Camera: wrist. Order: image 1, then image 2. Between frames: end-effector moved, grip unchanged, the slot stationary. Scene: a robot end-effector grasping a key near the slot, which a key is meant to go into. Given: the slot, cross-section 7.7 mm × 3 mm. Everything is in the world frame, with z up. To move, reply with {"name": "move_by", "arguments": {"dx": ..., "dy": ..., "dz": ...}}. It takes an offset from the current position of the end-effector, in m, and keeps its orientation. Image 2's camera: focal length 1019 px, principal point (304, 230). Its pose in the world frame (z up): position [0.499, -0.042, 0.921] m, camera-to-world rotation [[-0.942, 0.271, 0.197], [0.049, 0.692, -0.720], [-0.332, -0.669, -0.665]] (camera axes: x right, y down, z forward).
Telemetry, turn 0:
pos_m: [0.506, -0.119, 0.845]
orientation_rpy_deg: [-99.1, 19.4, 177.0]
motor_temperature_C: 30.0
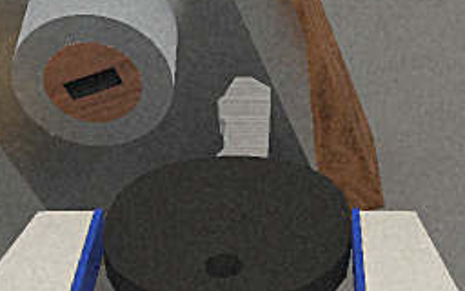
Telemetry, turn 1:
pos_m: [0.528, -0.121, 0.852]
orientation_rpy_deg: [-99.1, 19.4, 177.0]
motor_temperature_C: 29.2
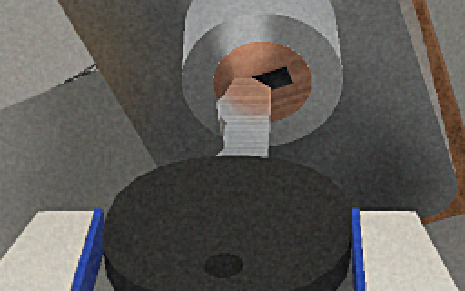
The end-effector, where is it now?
[0.528, -0.121, 0.852]
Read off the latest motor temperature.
29.2 C
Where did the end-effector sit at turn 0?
[0.506, -0.119, 0.845]
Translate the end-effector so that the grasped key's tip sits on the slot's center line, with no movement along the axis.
{"name": "move_by", "arguments": {"dx": -0.002, "dy": 0.000, "dz": -0.001}}
